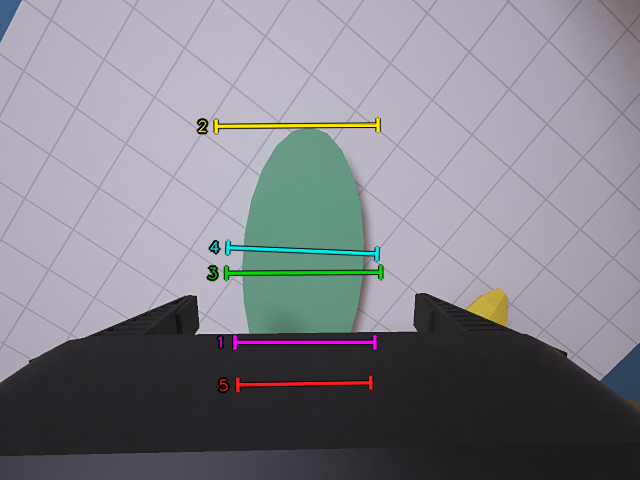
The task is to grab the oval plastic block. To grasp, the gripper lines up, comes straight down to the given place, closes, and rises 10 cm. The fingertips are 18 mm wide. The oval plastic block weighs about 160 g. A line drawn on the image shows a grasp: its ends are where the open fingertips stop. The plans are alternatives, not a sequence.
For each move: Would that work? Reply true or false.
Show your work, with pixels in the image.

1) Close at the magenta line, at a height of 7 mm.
Open fingertips: [234, 342] and [374, 342]
Way in: clear.
The fingers overlap it by 5 mm from their tips.
Width at the pads: 74 mm
Once gripped, the pads press on it about 20° from head-on.
Weight: about 160 g
Center of mass: [303, 269], 60 mm horizontally from the middle of where it's gripped
The pads can hold that.
Answer: true

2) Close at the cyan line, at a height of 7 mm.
Open fingertips: [228, 247] and [377, 253]
Way in: clear.
The fingers overlap it by 6 mm from their tips.
Width at the pads: 86 mm
Once gripped, the pads press on it head-on.
Weight: about 160 g
Center of mass: [303, 269], 14 mm horizontally from the middle of where it's gripped
The pads can hold that.
Answer: true
